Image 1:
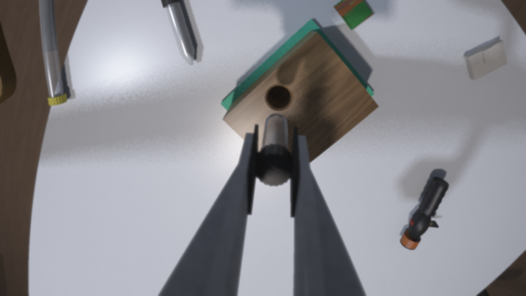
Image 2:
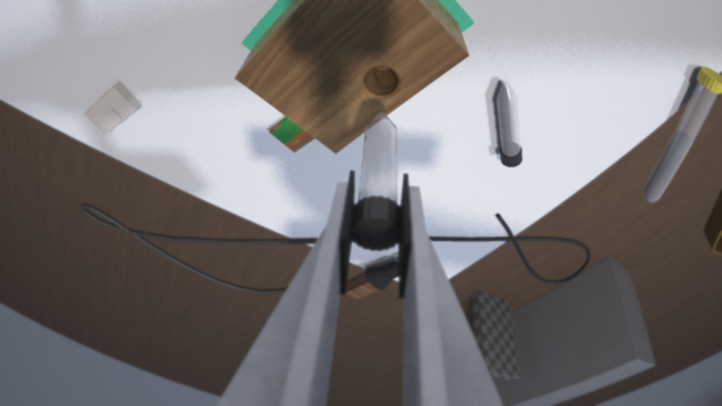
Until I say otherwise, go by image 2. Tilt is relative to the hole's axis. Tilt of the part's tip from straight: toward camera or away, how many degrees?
Away, 2°
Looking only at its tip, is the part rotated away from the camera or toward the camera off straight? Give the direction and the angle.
Away from the camera, 2°
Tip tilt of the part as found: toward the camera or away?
As found, the tip is tilted 2° away from the camera.
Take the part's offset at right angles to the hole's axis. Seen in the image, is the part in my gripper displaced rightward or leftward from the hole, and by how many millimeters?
Rightward, 0.9 mm
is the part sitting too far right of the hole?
yes
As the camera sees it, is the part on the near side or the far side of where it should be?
the near side
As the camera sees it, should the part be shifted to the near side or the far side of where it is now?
the far side
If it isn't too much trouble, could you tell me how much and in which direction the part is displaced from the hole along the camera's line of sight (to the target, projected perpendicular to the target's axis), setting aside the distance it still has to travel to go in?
3.1 mm toward the camera
